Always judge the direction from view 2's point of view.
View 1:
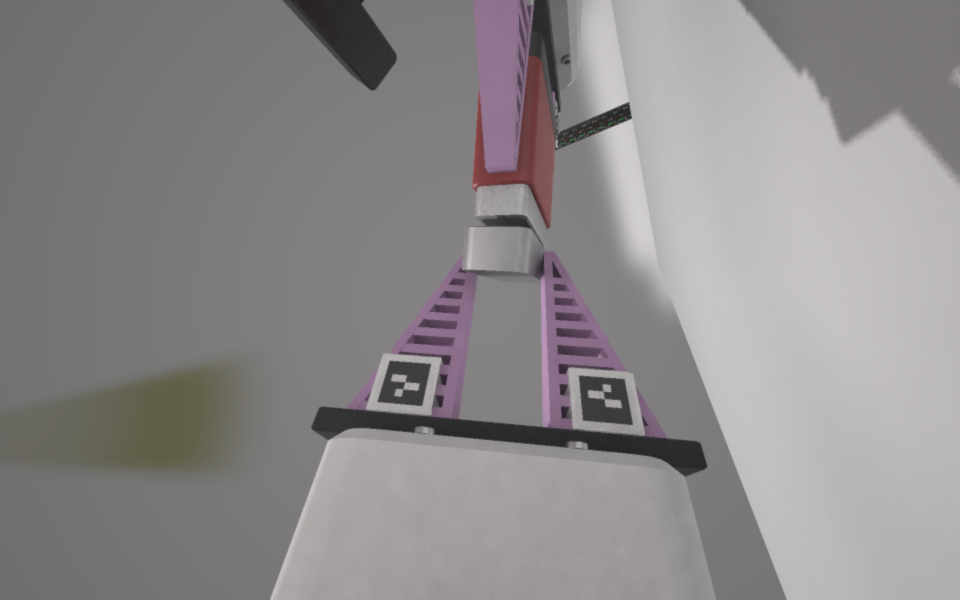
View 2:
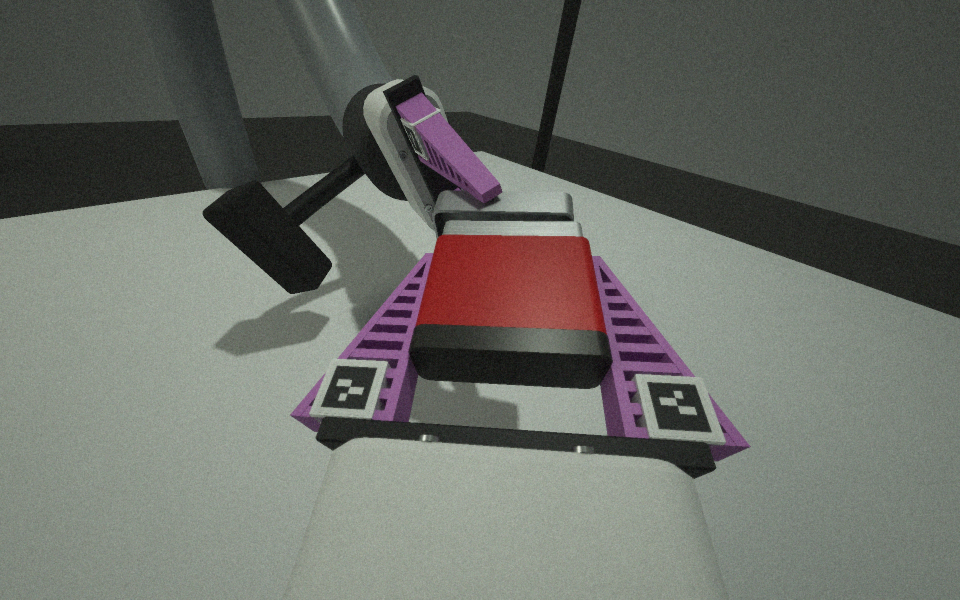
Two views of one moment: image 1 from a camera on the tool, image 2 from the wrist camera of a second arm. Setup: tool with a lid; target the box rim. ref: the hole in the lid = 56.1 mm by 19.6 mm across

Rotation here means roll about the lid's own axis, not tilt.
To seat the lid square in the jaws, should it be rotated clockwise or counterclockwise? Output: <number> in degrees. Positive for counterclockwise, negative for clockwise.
13
